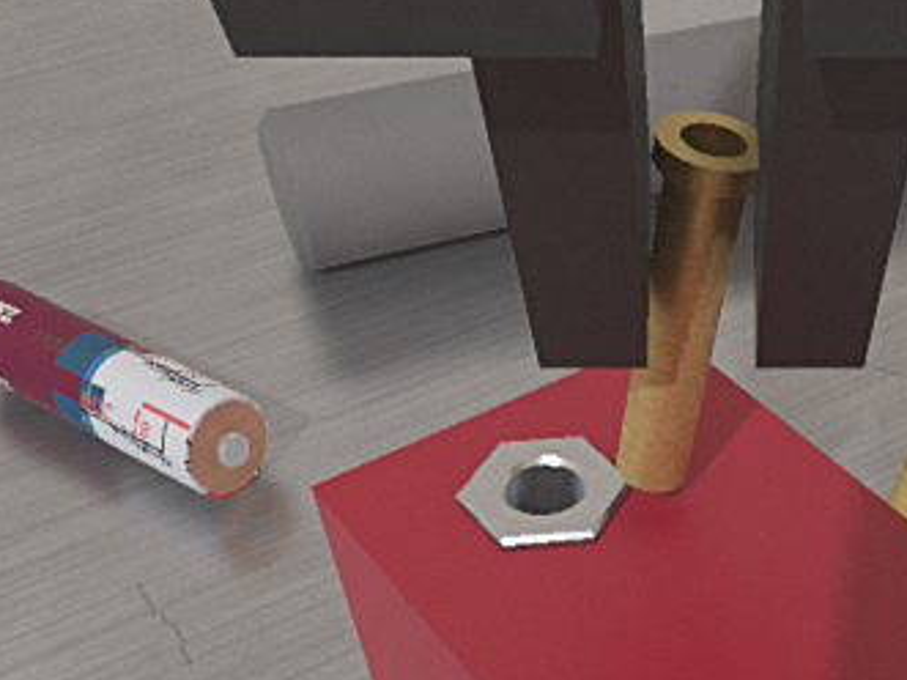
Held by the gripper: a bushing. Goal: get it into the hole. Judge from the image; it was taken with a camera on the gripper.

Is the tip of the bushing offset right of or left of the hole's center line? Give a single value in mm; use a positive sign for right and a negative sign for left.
10.1
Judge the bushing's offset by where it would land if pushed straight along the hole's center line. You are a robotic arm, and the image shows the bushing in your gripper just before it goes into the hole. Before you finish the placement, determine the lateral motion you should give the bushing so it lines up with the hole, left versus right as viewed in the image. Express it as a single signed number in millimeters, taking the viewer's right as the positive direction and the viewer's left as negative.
-10.1 mm
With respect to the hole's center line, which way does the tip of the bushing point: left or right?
Left
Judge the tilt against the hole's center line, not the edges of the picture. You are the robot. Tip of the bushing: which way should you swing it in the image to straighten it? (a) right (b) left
a
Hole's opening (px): [544, 485]
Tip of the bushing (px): [651, 468]
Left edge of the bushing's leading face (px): [616, 466]
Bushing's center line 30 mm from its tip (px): [712, 149]
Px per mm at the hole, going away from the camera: 7.0
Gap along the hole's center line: 1.6 mm
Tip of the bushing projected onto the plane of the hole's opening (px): [651, 482]
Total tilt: 10°
